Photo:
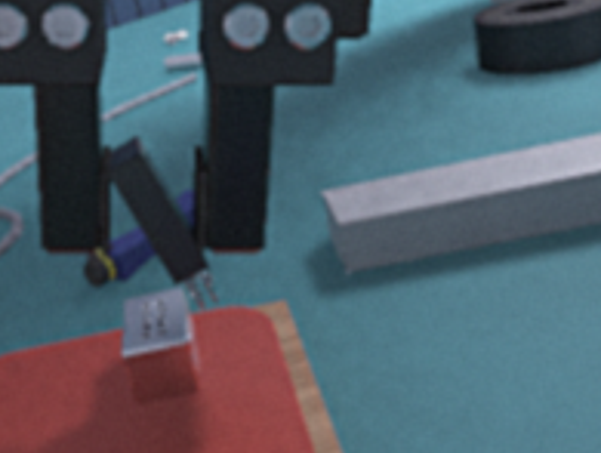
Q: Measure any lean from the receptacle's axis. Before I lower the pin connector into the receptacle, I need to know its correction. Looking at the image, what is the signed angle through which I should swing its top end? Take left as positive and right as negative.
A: -16°
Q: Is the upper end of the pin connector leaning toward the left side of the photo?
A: Yes
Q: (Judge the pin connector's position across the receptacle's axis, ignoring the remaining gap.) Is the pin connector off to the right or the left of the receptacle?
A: It's off to the right.
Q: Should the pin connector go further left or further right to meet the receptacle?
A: left
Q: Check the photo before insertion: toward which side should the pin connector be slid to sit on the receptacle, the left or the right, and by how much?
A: The left, 10 mm
